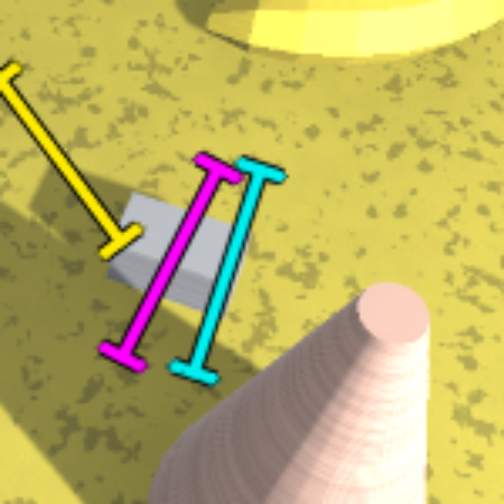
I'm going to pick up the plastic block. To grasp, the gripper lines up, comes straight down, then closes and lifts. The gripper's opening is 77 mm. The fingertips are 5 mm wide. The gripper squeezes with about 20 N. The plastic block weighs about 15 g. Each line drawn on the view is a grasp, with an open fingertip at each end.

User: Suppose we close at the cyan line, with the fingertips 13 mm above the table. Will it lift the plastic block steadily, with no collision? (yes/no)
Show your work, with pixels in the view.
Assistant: Open fingertips: (193, 372) and (260, 170)
Way in: clear.
The fingers overlap it by 8 mm from their tips.
Width at the pads: 19 mm
Once gripped, the pads press on it head-on.
Weight: about 15 g
Center of mass: (178, 255), 16 mm horizontally from the middle of where it's gripped
The pads can hold that.
Answer: yes
